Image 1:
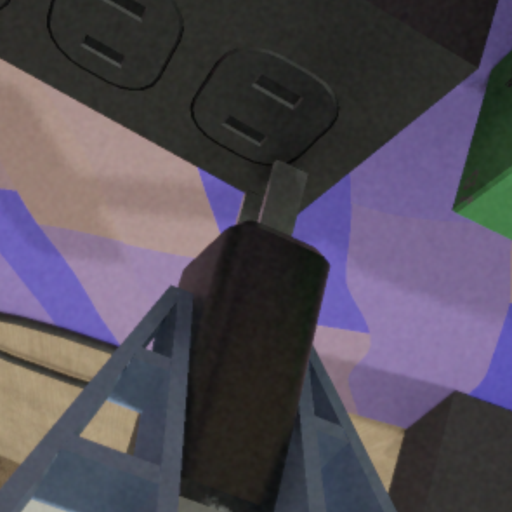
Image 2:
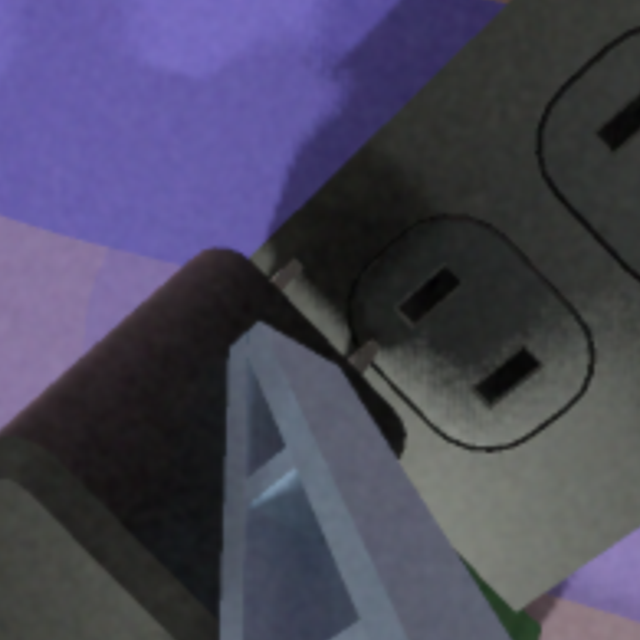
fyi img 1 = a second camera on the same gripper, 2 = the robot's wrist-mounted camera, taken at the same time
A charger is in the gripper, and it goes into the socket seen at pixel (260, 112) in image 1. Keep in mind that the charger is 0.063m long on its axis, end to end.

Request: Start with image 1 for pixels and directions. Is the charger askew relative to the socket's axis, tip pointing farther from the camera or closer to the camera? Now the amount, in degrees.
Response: 1° closer
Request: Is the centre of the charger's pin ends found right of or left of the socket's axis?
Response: Right
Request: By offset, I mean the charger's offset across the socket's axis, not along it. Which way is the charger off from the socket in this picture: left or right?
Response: right
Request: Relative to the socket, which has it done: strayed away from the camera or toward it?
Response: away
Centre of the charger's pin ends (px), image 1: (275, 182)
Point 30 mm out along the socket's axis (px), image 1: (198, 256)
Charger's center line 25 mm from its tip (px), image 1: (243, 299)
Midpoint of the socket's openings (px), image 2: (467, 336)
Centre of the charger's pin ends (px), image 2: (321, 317)
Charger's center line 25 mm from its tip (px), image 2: (242, 413)
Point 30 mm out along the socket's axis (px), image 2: (417, 443)
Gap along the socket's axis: 2 mm
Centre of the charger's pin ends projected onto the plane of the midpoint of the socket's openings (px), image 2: (324, 312)
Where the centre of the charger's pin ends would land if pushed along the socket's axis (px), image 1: (277, 175)
